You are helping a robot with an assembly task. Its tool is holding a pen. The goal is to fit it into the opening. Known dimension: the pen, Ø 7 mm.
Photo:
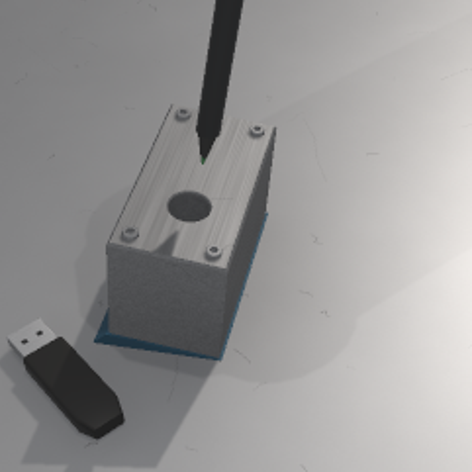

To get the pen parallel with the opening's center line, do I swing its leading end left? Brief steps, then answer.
Leading end at (202, 164)
50 mm back along its center line: (227, 12)
If it were straight, that would be at (211, 15)
The difference has a component of 15.9 px right
At about 3.95 px/mm, that's 15.9 / 3.95 = 4.0 mm
Its back end leans asin(4.0 / 50) = 5° that way, so its leading end points left
Final answer: no
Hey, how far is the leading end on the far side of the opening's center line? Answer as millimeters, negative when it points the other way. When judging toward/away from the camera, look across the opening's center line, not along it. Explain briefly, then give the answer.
Leading end at (202, 164), opening at (189, 206)
Gap along the axis ≈ 14.4 mm
Pushed straight in, it lands at (200, 200)
Its miss has a component of 6.9 px to the far side
Scale that way ≈ 2.31 px/mm
Offset = 6.9 / 2.31 = 3.0 mm
Final answer: +3.0
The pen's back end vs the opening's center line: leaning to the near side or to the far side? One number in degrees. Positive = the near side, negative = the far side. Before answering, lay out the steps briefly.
If it were straight, the pen would be seen about 49° from end-on
It's seen about 51° from end-on
Its back end leans 51 - 49 = 2° to the far side, so its leading end points to the near side
Final answer: -2
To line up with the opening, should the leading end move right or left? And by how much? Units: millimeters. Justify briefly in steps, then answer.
Leading end at (202, 164), opening at (189, 206)
Gap along the axis ≈ 14.4 mm
Pushed straight in, it lands at (200, 200)
Its miss has a component of 10.7 px right
Scale that way ≈ 3.36 px/mm
Offset = 10.7 / 3.36 = 3.2 mm
Final answer: 3.2 mm left
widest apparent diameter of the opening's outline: 42 px
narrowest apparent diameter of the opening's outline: 29 px
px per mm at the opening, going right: 3.4
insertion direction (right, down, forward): [-0.13, 0.65, 0.75]
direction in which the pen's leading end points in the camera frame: [-0.21, 0.68, 0.71]
